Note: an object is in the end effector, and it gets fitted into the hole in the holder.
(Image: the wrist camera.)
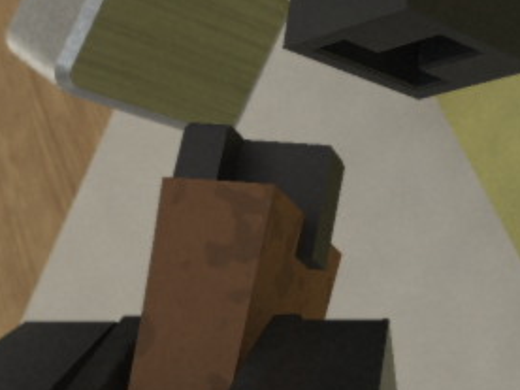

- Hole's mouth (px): (412, 58)
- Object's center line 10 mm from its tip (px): (247, 282)
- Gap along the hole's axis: 6.9 mm
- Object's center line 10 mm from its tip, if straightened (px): (255, 284)
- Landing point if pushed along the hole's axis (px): (287, 61)
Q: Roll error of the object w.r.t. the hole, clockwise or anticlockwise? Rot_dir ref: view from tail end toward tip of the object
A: Clockwise
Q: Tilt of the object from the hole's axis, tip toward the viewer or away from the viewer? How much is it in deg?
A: 2° away
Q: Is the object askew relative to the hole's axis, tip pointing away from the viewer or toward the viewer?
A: Away
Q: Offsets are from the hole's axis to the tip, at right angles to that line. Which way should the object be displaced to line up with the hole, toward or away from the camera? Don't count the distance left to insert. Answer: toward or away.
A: toward
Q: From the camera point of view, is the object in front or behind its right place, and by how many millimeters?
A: Behind, 3.9 mm
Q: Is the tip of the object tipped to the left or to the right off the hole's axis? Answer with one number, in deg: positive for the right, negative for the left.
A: 3
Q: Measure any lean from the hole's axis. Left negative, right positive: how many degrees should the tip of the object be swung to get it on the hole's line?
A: -3°
